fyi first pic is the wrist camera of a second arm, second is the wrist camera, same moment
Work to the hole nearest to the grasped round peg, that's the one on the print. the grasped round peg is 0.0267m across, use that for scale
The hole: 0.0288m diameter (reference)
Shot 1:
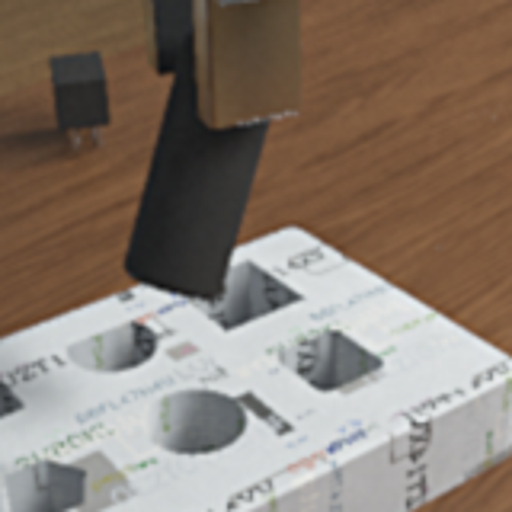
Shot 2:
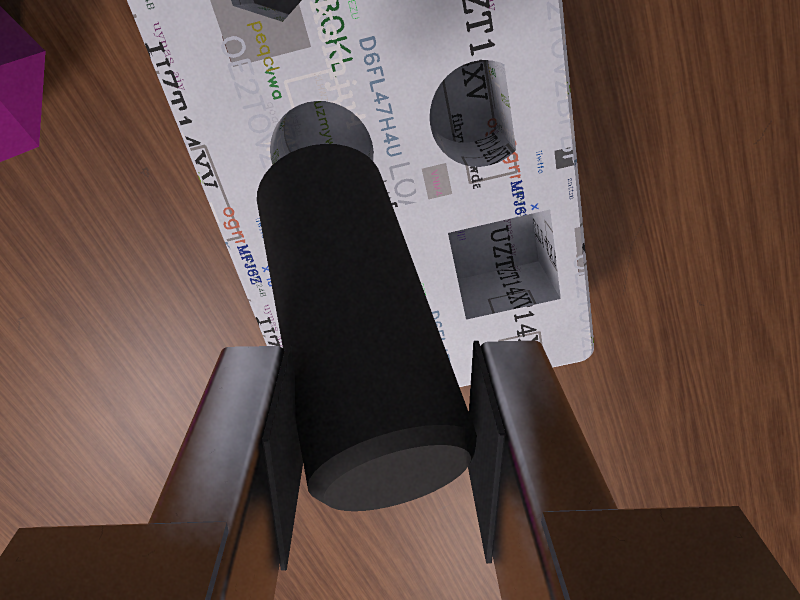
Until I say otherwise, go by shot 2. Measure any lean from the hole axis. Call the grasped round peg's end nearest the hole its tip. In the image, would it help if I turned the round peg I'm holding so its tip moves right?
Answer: Yes
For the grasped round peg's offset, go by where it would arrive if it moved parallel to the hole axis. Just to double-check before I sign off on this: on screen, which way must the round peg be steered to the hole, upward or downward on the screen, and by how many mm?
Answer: Downward, 3.3 mm
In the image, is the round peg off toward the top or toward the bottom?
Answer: Top
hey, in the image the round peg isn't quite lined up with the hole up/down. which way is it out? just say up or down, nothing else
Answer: up
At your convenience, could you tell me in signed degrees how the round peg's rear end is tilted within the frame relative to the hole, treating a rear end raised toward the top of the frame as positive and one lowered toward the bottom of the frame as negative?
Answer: -25°
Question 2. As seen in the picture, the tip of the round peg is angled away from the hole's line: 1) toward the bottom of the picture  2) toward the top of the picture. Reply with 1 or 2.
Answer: 2
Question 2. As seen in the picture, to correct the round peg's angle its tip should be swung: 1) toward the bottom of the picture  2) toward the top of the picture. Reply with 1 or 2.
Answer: 1
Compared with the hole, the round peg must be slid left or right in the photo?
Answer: Left
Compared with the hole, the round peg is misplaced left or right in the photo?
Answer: Right
